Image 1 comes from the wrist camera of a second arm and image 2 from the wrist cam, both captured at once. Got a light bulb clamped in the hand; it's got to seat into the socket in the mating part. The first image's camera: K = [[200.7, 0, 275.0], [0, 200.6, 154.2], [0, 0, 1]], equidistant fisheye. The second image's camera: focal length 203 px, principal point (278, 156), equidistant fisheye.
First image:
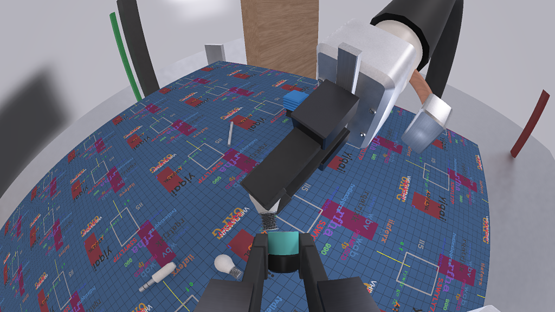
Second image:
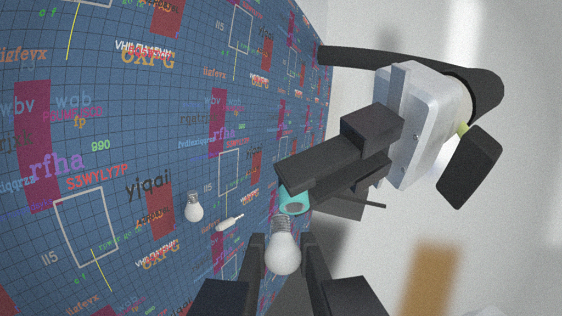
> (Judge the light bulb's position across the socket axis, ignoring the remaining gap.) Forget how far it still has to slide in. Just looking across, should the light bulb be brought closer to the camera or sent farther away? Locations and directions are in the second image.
closer
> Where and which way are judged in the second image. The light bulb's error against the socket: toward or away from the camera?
Away
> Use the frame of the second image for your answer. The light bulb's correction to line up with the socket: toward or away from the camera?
Toward
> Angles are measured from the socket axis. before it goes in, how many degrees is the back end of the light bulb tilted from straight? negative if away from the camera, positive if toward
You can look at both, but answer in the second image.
-7°
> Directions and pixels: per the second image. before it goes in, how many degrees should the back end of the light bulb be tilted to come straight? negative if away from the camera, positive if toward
+7°
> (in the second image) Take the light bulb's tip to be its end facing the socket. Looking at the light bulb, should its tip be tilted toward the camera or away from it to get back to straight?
away
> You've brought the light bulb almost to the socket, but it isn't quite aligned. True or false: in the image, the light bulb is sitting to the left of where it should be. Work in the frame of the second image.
True
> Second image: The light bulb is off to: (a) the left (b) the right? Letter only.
a
